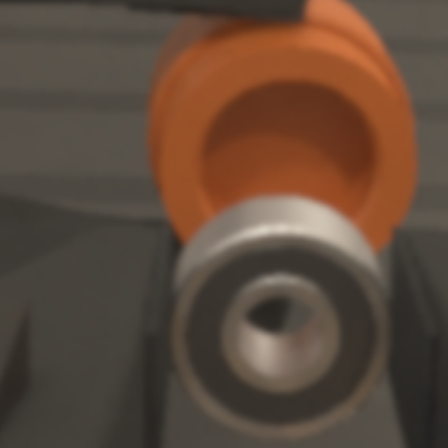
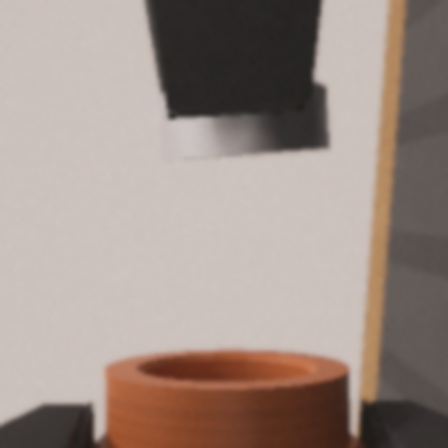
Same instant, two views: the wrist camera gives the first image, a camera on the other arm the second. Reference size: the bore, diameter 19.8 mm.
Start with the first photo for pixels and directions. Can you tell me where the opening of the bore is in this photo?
[289, 170]
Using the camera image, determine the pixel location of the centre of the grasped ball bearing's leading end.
[277, 298]
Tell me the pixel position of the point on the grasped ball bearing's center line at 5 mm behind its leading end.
[279, 323]
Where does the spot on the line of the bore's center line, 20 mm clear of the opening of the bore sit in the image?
[310, 252]
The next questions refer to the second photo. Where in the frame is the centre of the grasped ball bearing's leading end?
[244, 155]
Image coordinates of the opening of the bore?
[226, 366]
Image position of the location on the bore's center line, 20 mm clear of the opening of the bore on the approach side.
[224, 196]
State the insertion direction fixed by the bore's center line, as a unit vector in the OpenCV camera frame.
[0.01, 1.00, 0.00]
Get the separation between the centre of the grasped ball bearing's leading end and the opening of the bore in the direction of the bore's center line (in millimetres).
24.7
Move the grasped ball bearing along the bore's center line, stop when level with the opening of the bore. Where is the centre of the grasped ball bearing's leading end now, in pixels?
[247, 370]
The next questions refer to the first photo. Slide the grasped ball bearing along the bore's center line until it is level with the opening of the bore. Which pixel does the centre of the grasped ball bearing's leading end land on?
[257, 188]
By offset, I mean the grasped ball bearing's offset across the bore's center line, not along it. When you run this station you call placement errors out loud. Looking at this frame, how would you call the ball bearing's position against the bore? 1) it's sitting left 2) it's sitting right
1
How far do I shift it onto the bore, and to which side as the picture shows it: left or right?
3.9 mm to the right
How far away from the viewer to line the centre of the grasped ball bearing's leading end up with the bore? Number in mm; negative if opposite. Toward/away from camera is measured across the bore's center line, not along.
-1.4
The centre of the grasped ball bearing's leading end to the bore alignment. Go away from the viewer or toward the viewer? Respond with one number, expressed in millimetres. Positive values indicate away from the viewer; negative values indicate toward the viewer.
-1.4
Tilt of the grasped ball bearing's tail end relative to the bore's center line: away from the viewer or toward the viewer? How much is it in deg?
4° toward
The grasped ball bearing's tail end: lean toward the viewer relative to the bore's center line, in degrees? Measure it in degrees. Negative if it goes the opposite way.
4
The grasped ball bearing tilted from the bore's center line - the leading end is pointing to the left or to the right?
right
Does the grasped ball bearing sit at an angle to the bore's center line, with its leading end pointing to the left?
no
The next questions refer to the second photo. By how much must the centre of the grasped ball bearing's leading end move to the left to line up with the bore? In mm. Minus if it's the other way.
2.4
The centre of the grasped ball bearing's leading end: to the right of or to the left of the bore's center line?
right
